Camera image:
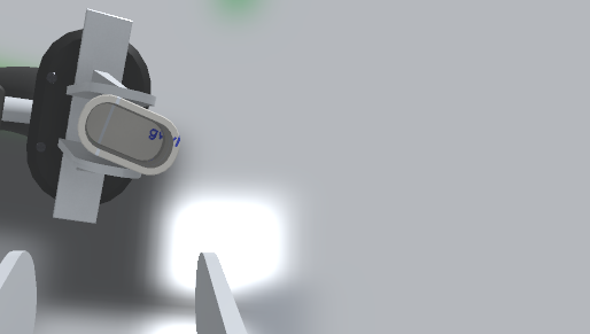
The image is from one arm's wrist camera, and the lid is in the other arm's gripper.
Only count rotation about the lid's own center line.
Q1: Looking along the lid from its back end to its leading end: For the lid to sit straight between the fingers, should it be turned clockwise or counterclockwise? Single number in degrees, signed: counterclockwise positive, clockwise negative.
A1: -11

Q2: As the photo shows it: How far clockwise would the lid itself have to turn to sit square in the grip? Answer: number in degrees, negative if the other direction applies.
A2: -11

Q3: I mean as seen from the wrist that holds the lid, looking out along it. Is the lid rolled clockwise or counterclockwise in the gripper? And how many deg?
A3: 11° counterclockwise

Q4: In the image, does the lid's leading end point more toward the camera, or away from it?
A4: toward
